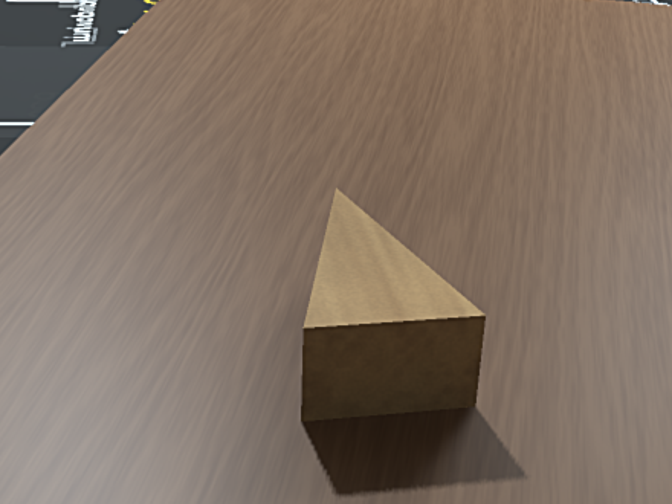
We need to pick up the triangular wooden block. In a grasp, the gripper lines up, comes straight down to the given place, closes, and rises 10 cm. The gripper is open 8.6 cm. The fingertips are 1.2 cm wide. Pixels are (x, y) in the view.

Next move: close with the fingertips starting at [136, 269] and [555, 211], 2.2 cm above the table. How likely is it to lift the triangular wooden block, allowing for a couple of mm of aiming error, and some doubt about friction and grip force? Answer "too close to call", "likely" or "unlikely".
unlikely
